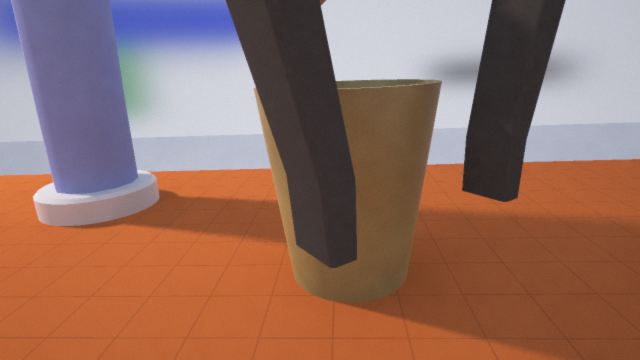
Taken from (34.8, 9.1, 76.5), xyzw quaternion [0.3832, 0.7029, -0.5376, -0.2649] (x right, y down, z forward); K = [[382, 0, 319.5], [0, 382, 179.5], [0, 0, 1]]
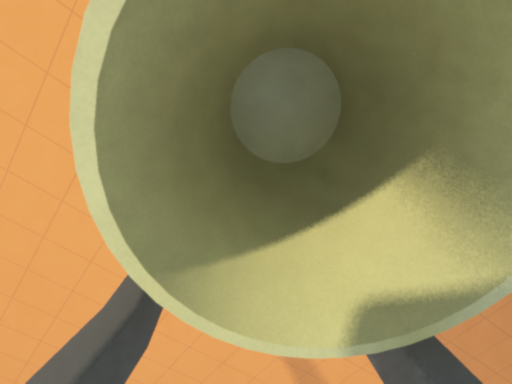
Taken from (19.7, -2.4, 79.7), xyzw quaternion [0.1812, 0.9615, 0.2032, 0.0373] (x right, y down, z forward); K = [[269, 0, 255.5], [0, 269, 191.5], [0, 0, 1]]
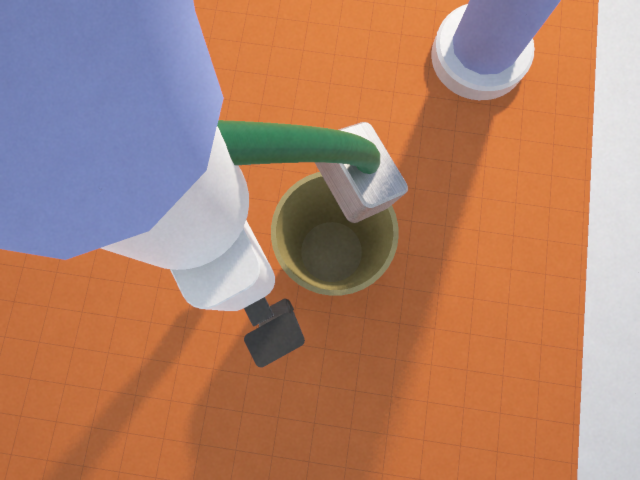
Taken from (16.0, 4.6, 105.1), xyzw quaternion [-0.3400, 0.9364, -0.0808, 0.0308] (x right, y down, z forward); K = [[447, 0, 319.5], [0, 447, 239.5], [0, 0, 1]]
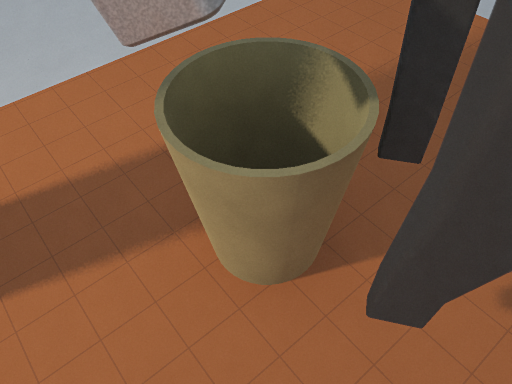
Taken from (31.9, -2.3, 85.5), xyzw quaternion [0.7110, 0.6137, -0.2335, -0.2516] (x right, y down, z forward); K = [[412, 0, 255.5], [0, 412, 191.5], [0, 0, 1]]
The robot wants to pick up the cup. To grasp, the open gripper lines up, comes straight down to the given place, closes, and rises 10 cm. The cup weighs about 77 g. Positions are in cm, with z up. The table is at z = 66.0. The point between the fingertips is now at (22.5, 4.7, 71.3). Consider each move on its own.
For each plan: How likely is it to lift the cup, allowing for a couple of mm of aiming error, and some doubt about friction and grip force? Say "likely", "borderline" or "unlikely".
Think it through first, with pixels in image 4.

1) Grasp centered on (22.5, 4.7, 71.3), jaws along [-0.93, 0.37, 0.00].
Open fingertips: (395, 298) and (399, 161)
Their height above the table: 5.3 cm
Way in: clear.
Between the pads: nothing. They close 0.7 cm to the side of it.
Answer: unlikely

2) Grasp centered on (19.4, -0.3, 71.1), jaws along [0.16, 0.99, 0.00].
Open fingertips: (191, 181) and (346, 181)
Their height above the table: 5.1 cm
Way in: a finger hits the cup at (158, 91).
Answer: unlikely
